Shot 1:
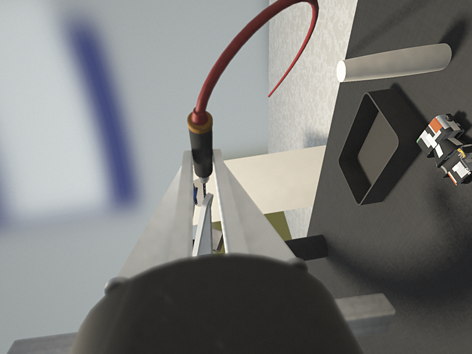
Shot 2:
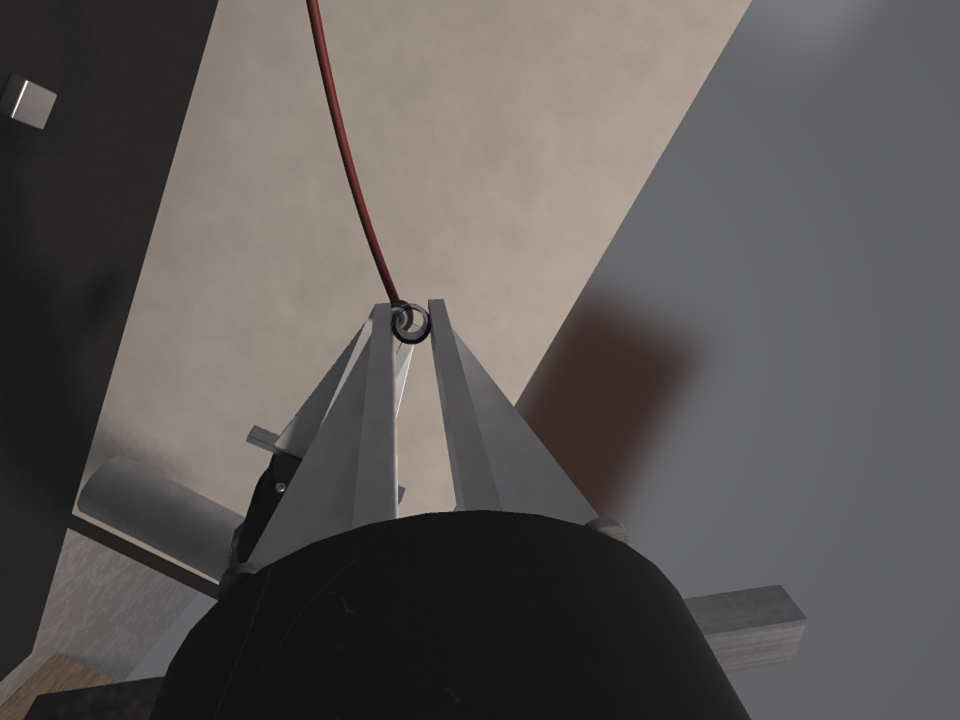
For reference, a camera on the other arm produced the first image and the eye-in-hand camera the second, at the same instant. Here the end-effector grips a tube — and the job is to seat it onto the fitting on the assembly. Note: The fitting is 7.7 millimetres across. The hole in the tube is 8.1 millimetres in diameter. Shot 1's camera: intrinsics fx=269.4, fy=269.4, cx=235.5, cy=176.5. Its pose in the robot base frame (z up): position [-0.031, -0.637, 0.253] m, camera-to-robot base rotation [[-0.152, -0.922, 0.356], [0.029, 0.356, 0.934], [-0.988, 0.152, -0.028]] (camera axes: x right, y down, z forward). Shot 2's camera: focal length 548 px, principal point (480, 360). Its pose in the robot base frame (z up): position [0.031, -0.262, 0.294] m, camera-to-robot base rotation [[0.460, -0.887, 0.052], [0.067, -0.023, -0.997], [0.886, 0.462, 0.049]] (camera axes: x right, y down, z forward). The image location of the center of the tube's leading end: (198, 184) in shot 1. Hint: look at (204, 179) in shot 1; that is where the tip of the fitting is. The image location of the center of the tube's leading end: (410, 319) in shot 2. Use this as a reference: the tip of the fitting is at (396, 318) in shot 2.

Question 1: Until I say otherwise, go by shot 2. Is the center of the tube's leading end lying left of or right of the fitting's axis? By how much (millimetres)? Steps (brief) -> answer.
Leading end at (410, 319), fitting at (396, 318)
Gap along the axis ≈ 12.7 mm
Pushed straight on, it lands at (410, 318)
Its miss has a component of 14.7 px right
Scale that way ≈ 2.88 px/mm
Offset = 14.7 / 2.88 = 5.1 mm
=> Right, 5.1 mm
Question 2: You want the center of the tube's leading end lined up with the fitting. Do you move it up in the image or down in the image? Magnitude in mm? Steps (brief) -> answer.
Leading end at (410, 319), fitting at (396, 318)
Gap along the axis ≈ 12.7 mm
Pushed straight on, it lands at (410, 318)
Its miss has a component of 0.5 px up in the image
Scale that way ≈ 2.86 px/mm
Offset = 0.5 / 2.86 = 0.2 mm
=> Down, 0.2 mm
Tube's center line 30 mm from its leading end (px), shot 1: (200, 199)
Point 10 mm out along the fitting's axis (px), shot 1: (204, 185)
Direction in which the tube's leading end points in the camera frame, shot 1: [0.07, -0.45, -0.89]
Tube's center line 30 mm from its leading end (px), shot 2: (411, 324)
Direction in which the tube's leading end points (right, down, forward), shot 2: [-0.13, -0.11, 0.99]
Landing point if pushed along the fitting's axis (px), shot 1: (197, 177)
